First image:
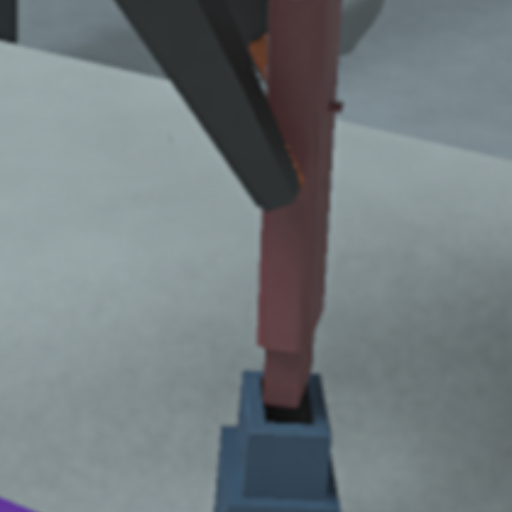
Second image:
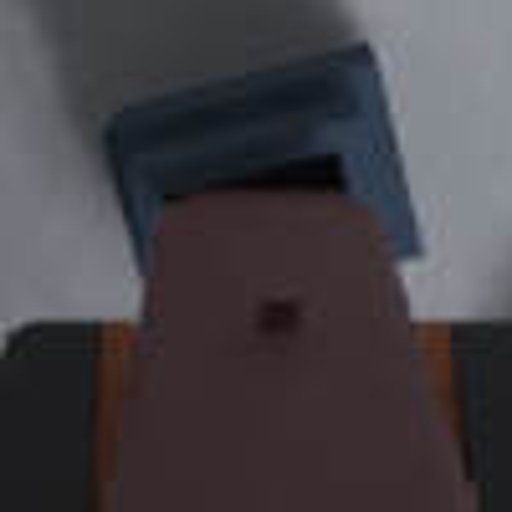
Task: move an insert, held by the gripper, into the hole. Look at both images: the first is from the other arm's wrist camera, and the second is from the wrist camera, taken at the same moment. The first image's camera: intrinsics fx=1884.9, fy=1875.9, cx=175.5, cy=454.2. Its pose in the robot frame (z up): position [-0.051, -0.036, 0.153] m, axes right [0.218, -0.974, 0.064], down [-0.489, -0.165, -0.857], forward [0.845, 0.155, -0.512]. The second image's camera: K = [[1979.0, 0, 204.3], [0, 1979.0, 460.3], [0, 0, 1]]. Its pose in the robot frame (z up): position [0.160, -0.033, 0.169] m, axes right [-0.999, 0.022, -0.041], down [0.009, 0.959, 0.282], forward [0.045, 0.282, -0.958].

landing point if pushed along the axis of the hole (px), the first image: (286, 401)
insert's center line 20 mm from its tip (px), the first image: (294, 246)
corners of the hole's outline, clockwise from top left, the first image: (260, 377), (305, 379), (313, 424), (266, 422)
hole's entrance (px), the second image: (261, 218)
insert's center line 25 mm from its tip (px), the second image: (273, 321)

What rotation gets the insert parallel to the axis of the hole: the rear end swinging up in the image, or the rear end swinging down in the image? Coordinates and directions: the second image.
up
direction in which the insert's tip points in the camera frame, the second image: [0.02, -0.33, 0.94]

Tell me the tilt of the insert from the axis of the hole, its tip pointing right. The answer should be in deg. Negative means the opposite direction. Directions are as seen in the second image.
-1.4
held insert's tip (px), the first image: (287, 386)
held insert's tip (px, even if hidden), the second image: (266, 223)
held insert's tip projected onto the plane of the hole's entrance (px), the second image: (267, 217)

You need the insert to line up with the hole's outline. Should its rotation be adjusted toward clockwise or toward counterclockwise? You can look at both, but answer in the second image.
It should be adjusted toward counterclockwise.

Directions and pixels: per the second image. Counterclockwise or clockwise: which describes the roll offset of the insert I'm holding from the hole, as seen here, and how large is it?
Clockwise, 15.2°.
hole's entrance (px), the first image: (286, 400)
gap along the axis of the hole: 2 mm
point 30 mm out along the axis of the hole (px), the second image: (254, 311)

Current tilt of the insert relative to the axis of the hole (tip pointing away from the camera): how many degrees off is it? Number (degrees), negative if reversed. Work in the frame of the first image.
1.0
